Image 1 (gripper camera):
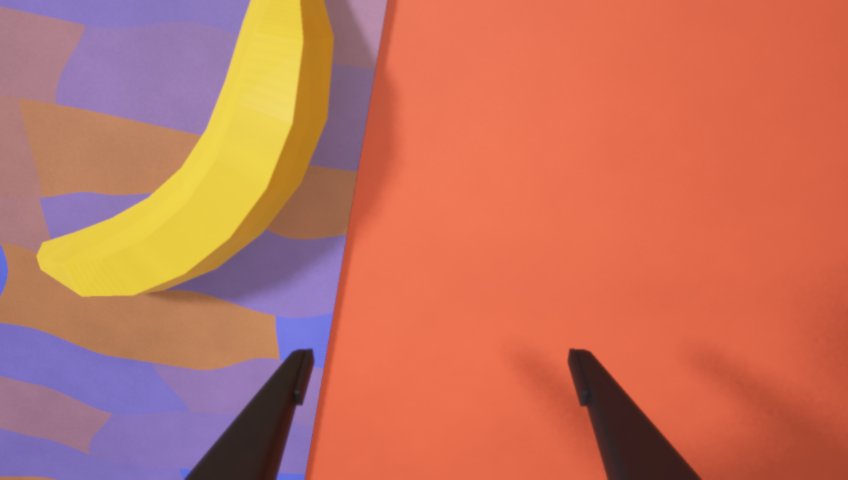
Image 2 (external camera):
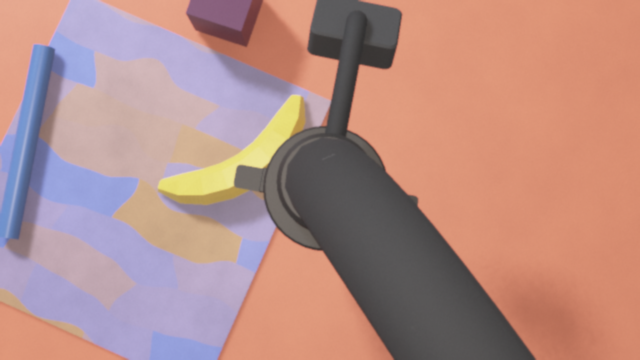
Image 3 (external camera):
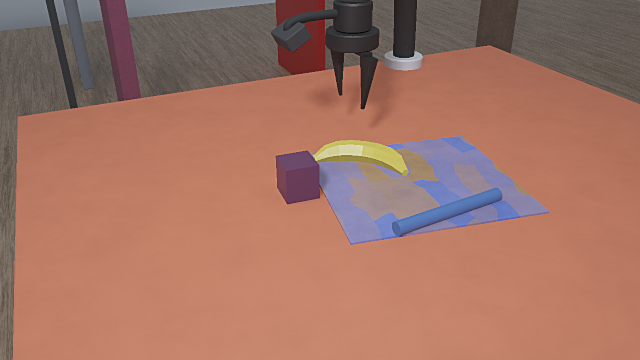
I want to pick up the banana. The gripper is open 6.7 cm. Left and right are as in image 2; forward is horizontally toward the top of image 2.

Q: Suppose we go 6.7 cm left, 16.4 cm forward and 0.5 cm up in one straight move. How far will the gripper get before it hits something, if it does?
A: All the way
